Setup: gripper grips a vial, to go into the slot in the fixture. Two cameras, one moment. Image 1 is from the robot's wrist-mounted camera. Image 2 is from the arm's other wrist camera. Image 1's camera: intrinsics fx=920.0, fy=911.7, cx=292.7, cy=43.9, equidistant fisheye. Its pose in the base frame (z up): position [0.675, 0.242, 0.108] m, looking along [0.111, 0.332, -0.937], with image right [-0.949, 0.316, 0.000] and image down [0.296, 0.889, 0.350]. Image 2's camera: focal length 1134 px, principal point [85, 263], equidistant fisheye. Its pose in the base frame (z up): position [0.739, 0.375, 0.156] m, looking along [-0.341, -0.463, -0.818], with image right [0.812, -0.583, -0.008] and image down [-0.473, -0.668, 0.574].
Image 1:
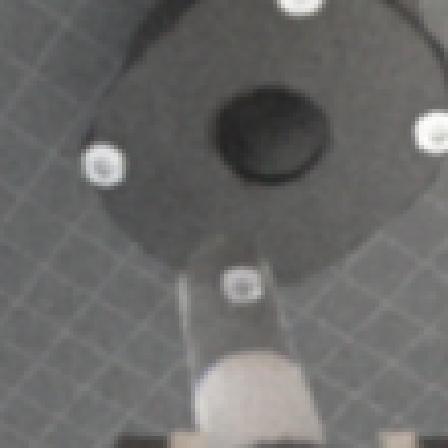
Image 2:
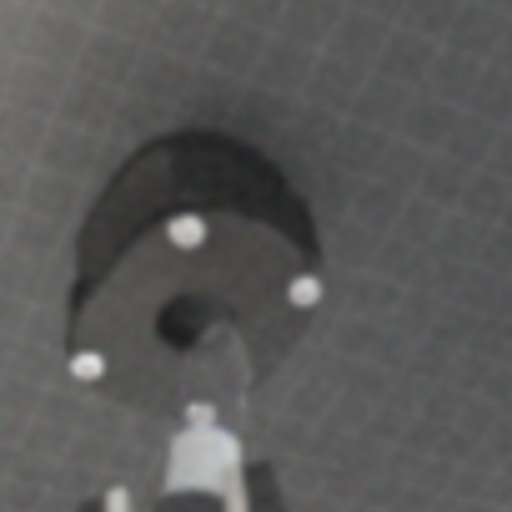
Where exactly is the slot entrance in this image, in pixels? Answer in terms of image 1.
[269, 141]

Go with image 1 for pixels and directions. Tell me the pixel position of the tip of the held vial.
[215, 242]

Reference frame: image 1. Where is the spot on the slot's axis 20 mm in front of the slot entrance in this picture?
[263, 248]

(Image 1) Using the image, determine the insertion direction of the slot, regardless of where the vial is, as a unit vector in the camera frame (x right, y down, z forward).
[0.00, -0.35, 0.94]

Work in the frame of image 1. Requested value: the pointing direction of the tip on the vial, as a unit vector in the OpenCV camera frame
[-0.19, -0.32, 0.93]

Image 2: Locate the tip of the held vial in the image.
[223, 323]

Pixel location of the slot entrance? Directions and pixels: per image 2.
[194, 327]

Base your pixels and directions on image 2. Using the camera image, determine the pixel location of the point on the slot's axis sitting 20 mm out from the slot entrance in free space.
[204, 420]

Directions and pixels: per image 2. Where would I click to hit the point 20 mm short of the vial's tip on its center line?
[208, 431]

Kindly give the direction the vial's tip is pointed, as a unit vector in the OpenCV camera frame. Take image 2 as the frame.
[0.18, -0.63, 0.76]

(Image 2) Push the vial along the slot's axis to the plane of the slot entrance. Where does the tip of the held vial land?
[217, 284]

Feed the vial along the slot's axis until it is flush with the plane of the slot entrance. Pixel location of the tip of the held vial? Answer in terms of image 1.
[222, 196]

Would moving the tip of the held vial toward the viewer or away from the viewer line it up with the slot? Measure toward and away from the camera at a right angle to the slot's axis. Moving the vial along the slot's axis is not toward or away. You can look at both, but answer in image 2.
away

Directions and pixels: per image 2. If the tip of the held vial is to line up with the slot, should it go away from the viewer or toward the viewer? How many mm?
7.2 mm away

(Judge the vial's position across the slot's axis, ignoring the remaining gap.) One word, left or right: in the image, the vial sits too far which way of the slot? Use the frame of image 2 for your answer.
right

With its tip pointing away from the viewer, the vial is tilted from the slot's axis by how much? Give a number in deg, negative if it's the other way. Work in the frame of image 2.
-3

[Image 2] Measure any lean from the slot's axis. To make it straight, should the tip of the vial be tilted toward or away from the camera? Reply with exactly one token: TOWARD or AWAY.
AWAY

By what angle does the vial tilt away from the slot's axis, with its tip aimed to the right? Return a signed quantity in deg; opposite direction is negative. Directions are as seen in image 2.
+10

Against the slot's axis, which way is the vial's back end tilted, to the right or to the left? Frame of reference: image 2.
left

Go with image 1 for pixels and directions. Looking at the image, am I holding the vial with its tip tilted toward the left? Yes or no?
Yes

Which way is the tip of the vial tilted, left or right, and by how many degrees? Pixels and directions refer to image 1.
Left, 10 degrees

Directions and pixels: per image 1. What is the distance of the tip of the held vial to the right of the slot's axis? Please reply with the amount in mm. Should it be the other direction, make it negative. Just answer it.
-4.3

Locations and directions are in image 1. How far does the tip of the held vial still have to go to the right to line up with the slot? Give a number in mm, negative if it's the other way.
+4.3
